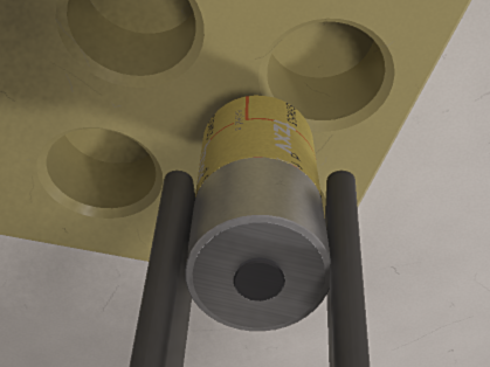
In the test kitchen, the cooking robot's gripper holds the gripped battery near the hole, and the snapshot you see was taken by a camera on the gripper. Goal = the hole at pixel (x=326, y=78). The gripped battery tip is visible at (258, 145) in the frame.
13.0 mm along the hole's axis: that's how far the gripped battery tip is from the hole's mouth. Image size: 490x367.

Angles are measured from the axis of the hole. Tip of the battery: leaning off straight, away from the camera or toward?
Away
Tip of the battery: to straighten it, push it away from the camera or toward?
Toward
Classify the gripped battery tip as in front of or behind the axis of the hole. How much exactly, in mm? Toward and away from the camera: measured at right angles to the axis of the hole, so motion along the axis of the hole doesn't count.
Behind, 8.8 mm
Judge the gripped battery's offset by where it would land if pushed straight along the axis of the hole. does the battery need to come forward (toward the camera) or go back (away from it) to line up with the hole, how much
forward, 8.8 mm
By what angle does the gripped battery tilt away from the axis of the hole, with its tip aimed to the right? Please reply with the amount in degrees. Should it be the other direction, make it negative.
-1.2
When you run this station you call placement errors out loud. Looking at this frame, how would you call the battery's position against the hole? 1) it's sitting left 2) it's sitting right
1
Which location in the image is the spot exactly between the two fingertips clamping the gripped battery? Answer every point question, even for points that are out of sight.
(261, 204)
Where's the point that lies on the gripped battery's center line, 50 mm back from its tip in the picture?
(259, 277)
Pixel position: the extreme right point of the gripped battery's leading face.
(313, 141)
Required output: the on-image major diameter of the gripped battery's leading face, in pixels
110 px
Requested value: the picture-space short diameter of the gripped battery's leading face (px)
97 px
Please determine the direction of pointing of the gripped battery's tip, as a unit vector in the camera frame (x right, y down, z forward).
[-0.05, -0.51, 0.86]
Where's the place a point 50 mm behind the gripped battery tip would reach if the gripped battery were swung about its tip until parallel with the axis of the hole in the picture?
(258, 319)
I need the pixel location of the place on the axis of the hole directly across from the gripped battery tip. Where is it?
(330, 111)
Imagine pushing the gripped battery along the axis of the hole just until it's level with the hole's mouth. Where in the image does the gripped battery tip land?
(258, 111)
